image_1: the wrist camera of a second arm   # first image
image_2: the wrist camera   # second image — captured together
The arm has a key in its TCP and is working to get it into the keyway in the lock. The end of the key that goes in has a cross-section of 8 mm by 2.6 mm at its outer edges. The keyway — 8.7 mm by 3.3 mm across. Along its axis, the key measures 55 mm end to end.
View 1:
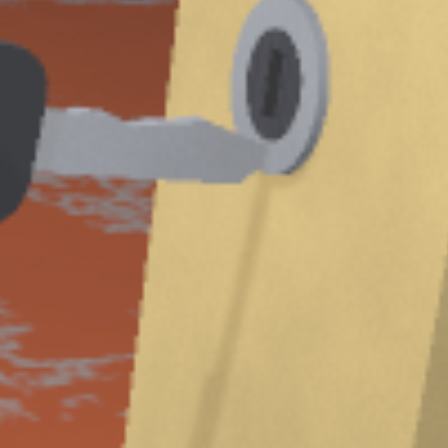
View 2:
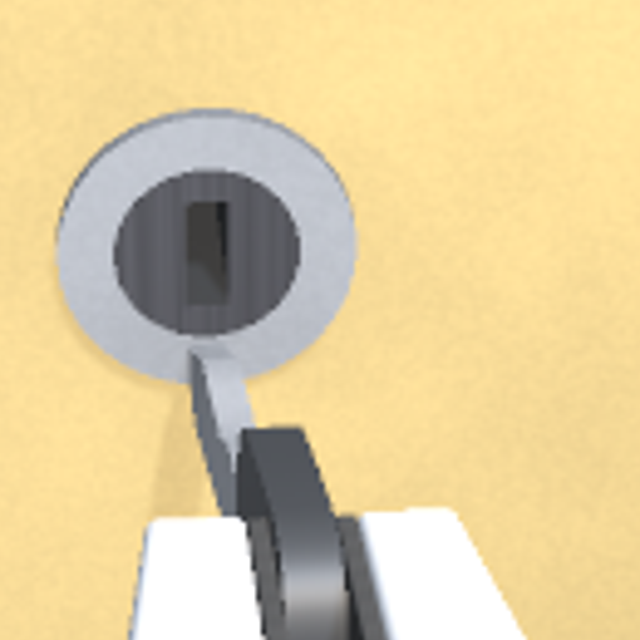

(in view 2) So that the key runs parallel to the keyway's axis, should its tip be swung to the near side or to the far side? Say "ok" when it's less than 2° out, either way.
Near side
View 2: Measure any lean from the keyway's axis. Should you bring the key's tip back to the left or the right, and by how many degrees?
The right, 4.2°
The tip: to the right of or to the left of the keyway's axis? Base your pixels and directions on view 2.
Left
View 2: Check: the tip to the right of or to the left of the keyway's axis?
Left
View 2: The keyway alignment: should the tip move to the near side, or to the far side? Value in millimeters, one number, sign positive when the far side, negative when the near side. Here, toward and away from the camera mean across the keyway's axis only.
-8.6
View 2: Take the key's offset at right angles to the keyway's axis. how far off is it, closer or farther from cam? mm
farther, 8.6 mm
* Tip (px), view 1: (260, 152)
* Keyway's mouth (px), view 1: (273, 84)
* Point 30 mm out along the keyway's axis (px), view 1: (54, 92)
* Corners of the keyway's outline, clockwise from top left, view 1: (272, 47), (284, 53), (274, 122), (262, 115)
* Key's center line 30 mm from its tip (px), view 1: (54, 138)
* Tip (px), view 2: (205, 358)
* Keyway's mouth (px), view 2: (207, 254)
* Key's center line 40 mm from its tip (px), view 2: (280, 600)
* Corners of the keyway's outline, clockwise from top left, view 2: (184, 203), (228, 201), (229, 304), (185, 306)
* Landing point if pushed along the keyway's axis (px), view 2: (205, 355)
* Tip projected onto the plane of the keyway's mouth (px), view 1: (263, 152)
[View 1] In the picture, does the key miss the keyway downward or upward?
It misses downward in the picture.
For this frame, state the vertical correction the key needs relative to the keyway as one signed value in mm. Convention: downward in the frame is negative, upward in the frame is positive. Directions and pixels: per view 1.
+8.4 mm
